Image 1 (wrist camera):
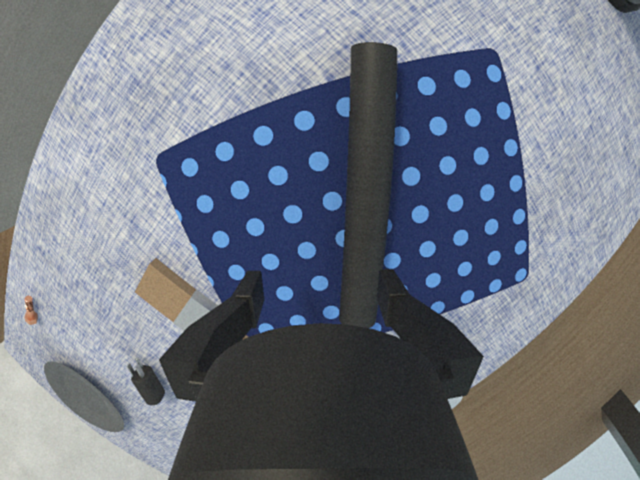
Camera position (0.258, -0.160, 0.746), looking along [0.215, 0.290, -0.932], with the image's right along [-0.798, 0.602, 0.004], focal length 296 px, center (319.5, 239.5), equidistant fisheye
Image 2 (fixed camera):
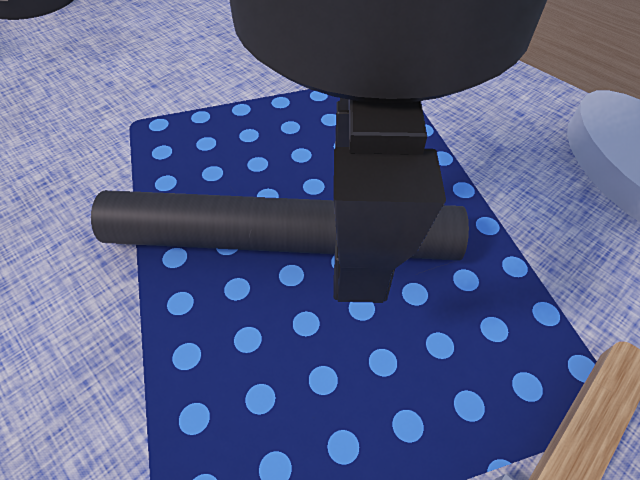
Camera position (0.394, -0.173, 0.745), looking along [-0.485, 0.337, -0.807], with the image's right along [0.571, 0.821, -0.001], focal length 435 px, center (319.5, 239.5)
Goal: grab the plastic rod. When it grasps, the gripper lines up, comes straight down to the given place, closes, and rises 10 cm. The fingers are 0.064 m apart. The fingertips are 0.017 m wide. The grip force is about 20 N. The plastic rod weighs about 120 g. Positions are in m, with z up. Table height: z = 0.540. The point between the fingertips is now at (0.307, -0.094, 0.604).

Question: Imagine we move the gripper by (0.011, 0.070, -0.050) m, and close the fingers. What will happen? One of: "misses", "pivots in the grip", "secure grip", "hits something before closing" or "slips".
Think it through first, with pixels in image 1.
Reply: Open fingertips: (322, 321) and (400, 319)
Their height above the table: 0.014 m
Way in: clear.
The fingers overlap it by 0.015 m from their tips.
Width at the pads: 0.029 m
Once gripped, the pads press on it about 5° from head-on.
Weight: about 120 g
Center of mass: (368, 196), 0.098 m horizontally from the middle of where it's gripped
The pads can hold that.
Answer: secure grip
